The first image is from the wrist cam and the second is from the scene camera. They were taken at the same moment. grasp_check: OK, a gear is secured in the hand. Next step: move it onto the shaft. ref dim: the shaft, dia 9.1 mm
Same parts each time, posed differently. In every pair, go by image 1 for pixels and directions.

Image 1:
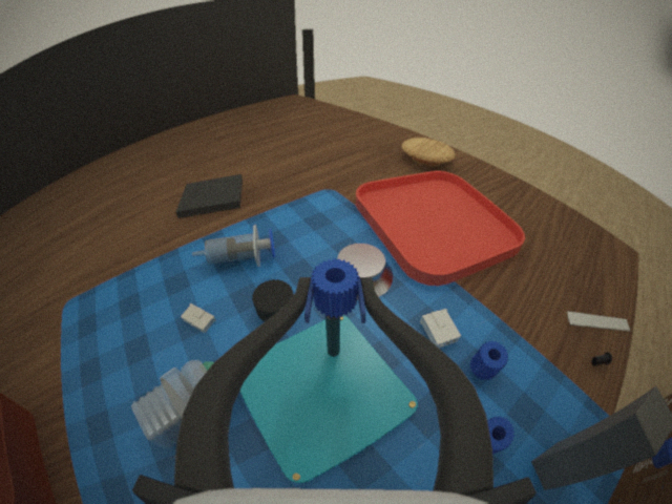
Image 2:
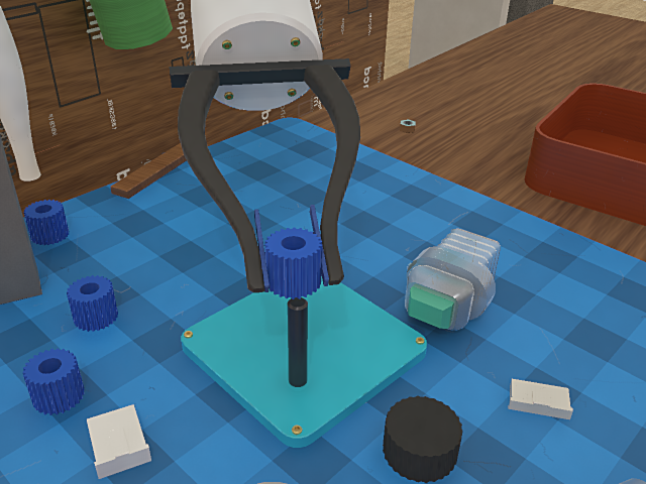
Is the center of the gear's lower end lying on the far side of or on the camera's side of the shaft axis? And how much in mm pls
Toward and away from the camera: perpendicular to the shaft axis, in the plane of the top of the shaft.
Far side, 0.2 mm
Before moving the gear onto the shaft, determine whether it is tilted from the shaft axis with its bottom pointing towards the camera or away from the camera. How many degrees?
0.0°
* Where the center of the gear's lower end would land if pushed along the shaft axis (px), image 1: (335, 312)

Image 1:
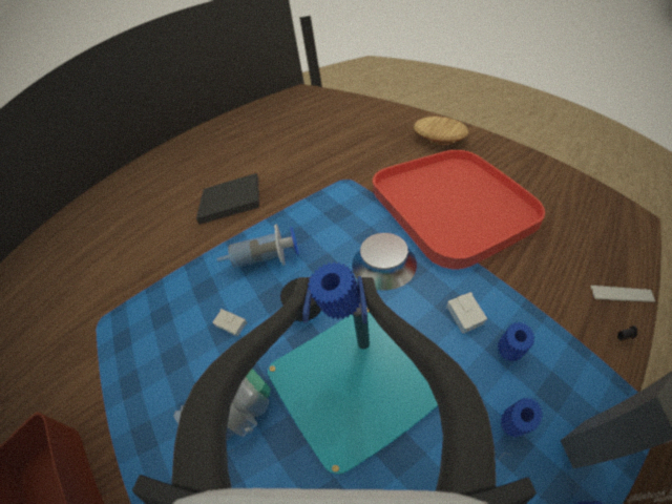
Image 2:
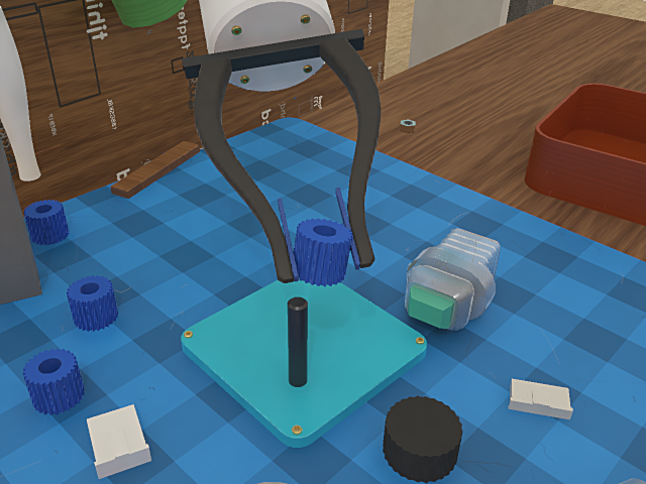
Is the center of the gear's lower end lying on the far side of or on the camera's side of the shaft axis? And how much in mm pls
Camera's side, 0.9 mm
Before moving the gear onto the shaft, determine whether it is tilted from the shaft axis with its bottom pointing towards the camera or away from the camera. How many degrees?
Away, 4.7°
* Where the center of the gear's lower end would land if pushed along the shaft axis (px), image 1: (343, 312)
